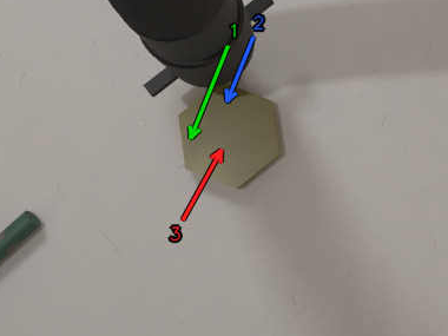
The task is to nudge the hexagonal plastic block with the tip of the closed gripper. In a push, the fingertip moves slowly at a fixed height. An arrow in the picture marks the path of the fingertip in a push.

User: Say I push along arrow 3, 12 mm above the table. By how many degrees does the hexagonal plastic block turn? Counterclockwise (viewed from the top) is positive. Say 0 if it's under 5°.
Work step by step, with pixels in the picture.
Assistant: The push goes from (183, 219) to (221, 150).
In the picture, it goes mostly up.
The center of mass is at (230, 135).
The push's line passes through the center of mass.
Pushing up, through the center of mass, slides it with almost no turn.
Answer: 0
